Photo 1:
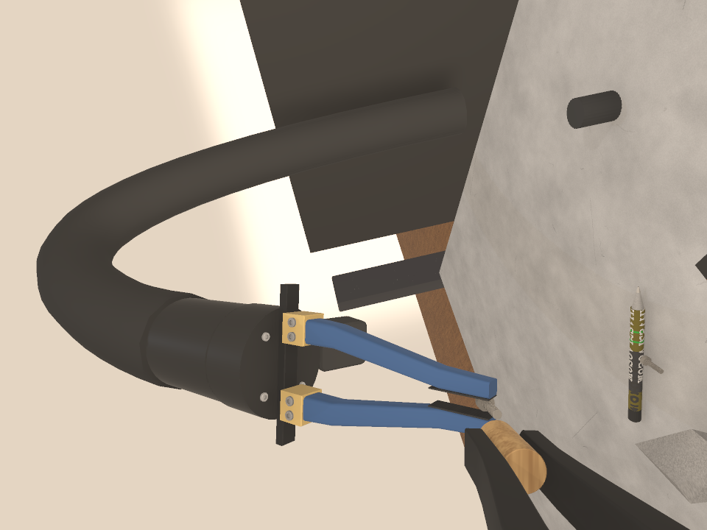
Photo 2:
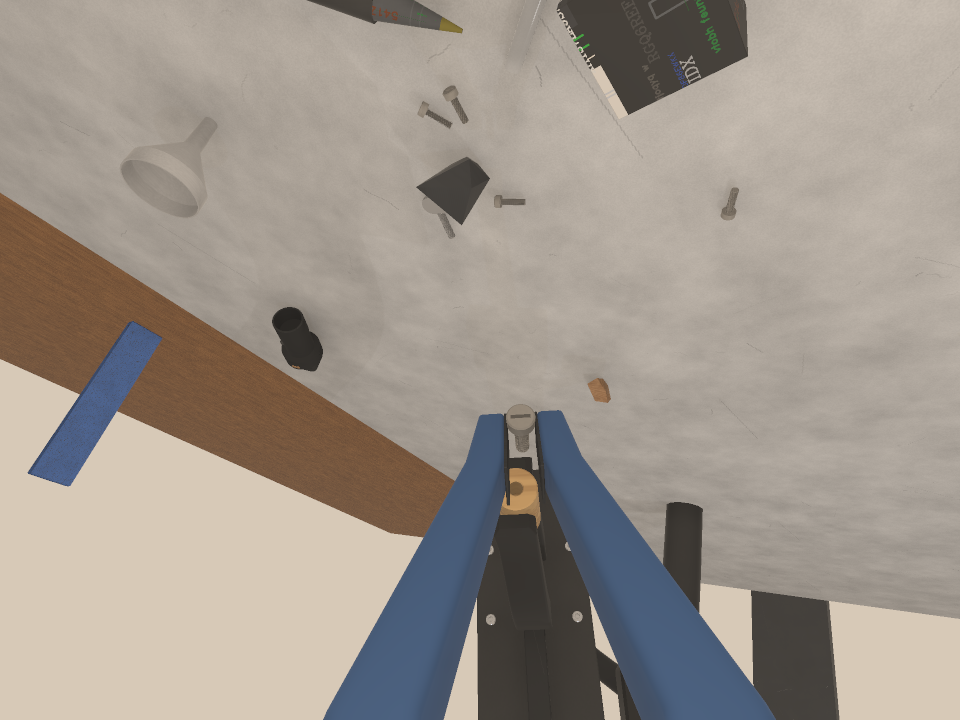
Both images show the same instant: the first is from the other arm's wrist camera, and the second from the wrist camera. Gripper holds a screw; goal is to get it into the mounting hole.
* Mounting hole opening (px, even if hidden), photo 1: [496, 438]
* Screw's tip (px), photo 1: [497, 414]
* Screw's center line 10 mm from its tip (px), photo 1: [489, 406]
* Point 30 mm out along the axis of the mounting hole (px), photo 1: [475, 413]
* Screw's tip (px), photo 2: [522, 446]
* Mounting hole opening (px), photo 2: [515, 488]
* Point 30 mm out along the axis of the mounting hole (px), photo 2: [507, 446]
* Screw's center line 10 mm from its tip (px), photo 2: [521, 431]
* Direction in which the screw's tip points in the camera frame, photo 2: [0.10, 0.56, 0.83]
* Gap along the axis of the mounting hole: 0.017 m
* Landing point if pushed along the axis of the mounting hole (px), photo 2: [525, 470]
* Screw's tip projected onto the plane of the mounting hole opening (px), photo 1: [511, 429]
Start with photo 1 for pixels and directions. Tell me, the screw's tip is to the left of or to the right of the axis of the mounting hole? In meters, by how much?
0.006 m right
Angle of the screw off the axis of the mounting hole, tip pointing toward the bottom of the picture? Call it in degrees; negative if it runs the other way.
+1.9
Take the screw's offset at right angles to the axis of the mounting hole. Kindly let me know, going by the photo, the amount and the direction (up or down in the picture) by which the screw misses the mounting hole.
Up, 3 mm
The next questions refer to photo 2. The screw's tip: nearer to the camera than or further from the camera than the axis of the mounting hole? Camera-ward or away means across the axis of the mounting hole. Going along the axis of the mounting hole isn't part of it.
Further
